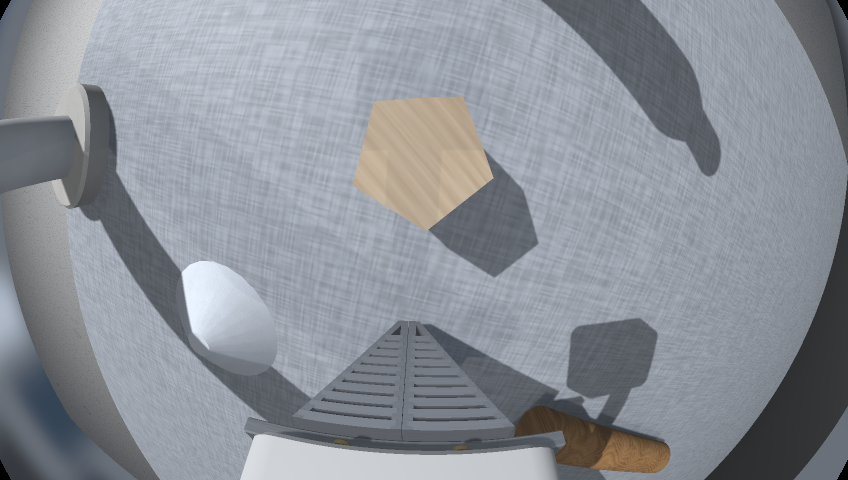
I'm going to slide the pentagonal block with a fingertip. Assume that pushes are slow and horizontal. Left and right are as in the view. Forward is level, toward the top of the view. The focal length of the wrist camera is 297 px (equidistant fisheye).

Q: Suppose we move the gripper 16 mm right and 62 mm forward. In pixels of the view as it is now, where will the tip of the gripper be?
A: (449, 180)

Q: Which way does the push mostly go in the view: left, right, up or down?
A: up

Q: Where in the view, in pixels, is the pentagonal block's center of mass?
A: (421, 158)

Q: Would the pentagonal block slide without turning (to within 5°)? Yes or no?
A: No
